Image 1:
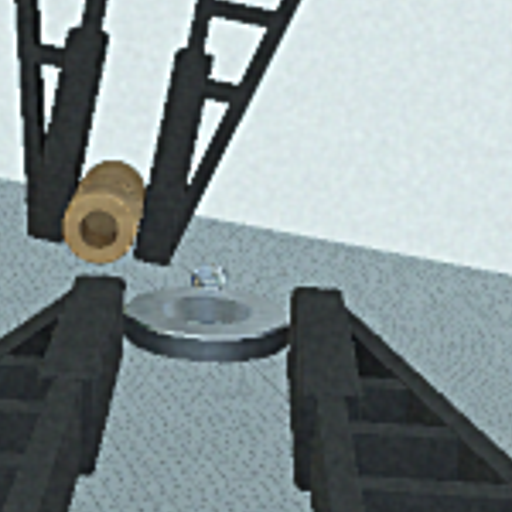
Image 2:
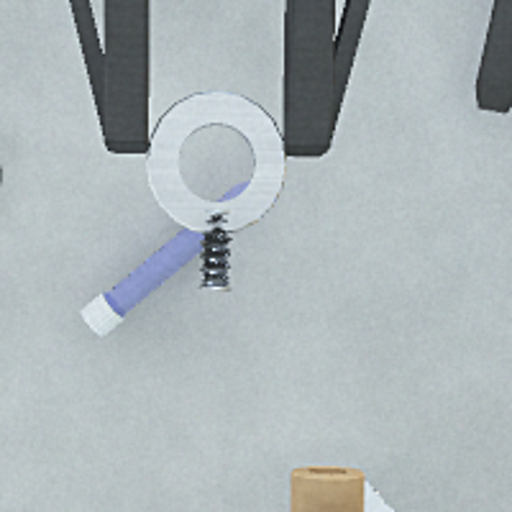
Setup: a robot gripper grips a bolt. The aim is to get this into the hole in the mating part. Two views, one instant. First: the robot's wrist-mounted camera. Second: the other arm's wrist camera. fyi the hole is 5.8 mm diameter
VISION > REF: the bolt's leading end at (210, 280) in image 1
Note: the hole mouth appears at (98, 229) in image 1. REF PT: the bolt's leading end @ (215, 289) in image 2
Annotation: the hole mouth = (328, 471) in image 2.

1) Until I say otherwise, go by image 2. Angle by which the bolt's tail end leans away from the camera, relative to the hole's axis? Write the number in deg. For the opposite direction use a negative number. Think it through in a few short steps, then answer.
If it were straight, the bolt would be seen about 90° from end-on
It's seen about 89° from end-on
Its tail end leans 90 - 89 = 1° closer to the camera, so its tip points farther from the camera
Final answer: -1
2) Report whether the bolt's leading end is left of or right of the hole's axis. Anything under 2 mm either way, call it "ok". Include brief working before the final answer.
Tip at (215, 289), hole at (328, 471)
Gap along the axis ≈ 26.1 mm
Pushed straight in, it lands at (212, 471)
Its miss has a component of 115.1 px left
Scale that way ≈ 6.86 px/mm
Offset = 115.1 / 6.86 = 16.8 mm
Final answer: Left
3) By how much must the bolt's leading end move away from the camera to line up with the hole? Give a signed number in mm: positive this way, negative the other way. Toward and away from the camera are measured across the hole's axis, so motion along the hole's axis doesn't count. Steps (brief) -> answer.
Image 2: tip at (215, 289), hole at (328, 471)
Image 1: tip at (210, 280), hole at (98, 229)
Let g be the gap along the axis, d the offset away from image 2's camera, and s the offset to the right in image 2
s ≈ -16.8 mm
In image 2 it looks 25.3 mm out along the axis: 0.99 g + 0.15 d + 0.01 s = 25.3
In image 1 it looks 1.0 mm out along the axis: 0.27 g + 0.94 d + 0.22 s = 1.0
Solving: g = 26.1 mm, d = -2.5 mm
Final answer: 2.5
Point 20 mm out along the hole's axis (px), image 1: (84, 267)
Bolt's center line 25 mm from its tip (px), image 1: (205, 343)
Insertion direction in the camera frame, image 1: [0.07, -0.20, 0.98]
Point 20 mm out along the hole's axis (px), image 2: (331, 334)
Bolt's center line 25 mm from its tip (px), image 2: (217, 108)
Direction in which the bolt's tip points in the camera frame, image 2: [-0.01, 0.99, 0.14]
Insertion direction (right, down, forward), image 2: [-0.01, 0.99, 0.12]
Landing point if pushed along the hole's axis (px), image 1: (214, 228)
